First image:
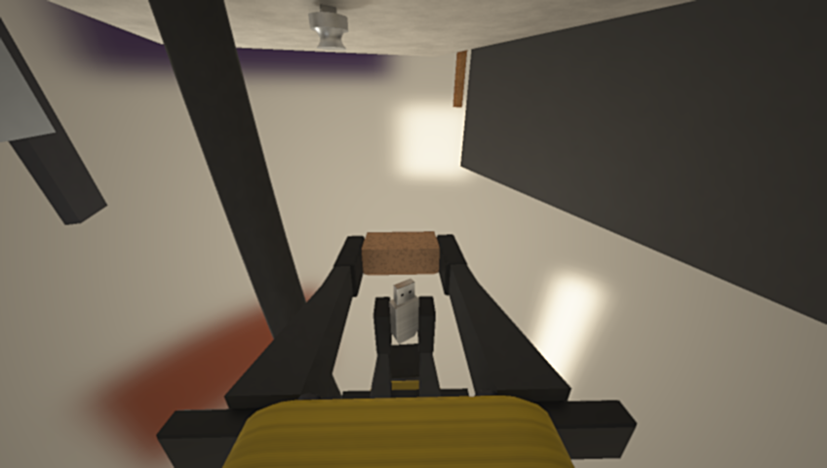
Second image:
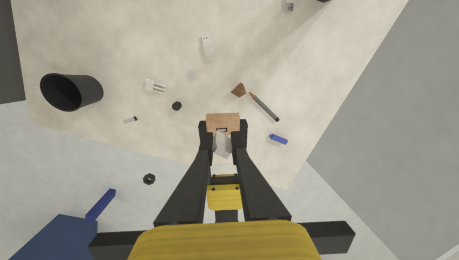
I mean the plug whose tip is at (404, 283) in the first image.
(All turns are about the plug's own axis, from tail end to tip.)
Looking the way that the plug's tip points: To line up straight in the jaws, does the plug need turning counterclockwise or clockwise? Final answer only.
Counterclockwise

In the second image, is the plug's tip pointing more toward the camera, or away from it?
Away

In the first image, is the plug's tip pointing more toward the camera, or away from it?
Toward

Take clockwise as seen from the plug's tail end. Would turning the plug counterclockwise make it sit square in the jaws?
Yes
